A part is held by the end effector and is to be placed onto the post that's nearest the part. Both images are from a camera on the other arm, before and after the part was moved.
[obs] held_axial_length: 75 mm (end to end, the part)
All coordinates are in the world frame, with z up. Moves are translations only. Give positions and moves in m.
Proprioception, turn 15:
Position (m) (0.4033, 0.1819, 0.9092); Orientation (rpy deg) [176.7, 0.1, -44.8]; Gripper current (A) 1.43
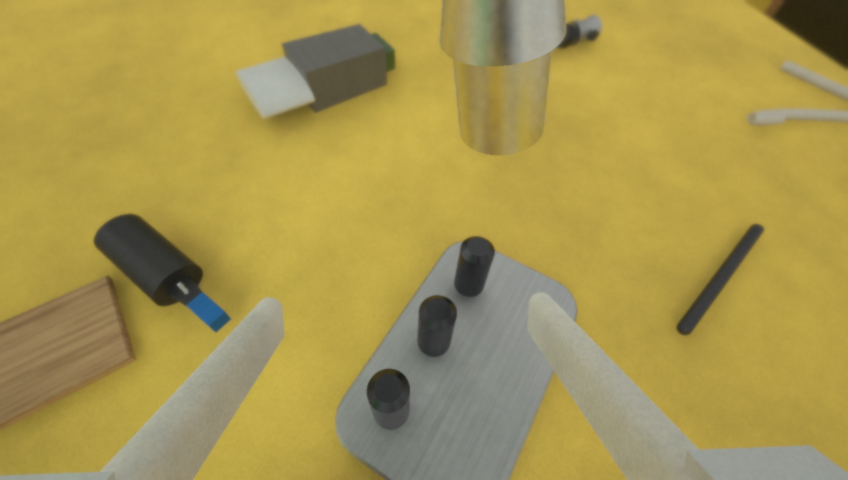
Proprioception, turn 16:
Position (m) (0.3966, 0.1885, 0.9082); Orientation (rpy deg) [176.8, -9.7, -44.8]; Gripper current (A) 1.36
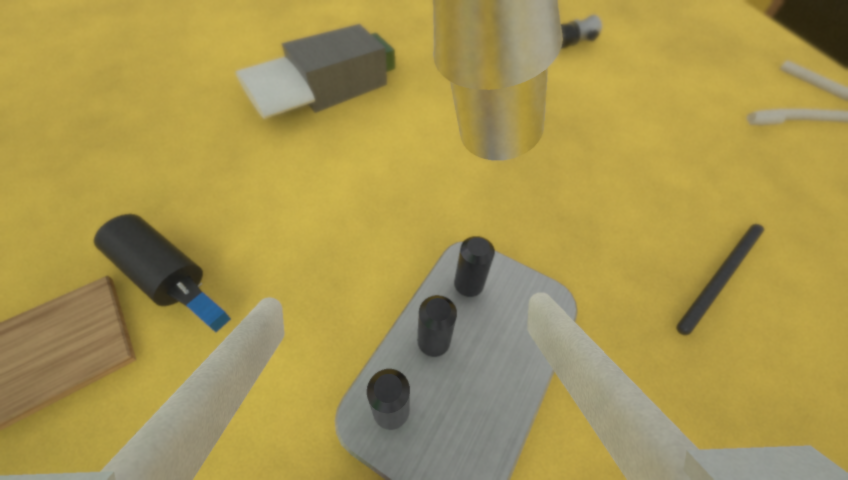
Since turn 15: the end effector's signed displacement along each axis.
(-0.0067, 0.0066, -0.0010)

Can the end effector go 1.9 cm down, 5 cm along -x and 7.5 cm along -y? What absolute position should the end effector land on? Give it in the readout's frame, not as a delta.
(0.3466, 0.1135, 0.8892)
